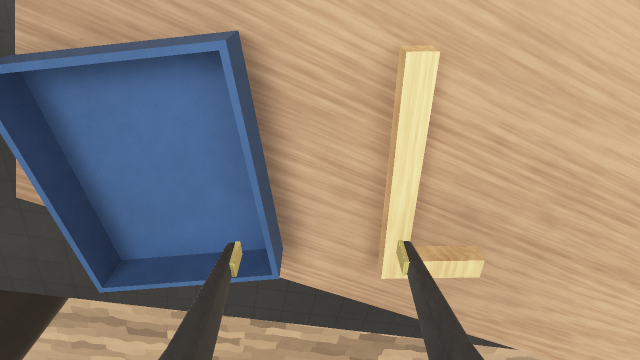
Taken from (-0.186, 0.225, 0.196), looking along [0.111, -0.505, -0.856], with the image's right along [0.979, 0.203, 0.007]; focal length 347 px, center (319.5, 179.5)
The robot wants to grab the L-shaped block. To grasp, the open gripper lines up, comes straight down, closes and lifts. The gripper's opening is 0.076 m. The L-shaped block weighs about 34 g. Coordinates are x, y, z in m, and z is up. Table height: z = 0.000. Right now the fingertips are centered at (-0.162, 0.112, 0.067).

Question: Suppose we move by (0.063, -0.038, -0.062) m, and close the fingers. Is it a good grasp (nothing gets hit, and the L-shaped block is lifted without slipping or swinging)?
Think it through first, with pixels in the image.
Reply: Open fingertips: (341, 240) and (446, 239)
Their height above the table: 0.005 m
Way in: clear.
The fingers overlap it by 0.011 m from their tips.
Width at the pads: 0.016 m
Once gripped, the pads press on it head-on.
Weight: about 34 g
Center of mass: (413, 203), 0.035 m horizontally from the middle of where it's gripped
The pads can hold that.
Answer: Yes

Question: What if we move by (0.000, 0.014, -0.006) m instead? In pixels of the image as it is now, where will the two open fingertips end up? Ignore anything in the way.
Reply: (246, 217) and (403, 216)

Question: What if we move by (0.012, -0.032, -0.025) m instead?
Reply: (265, 262) and (391, 260)
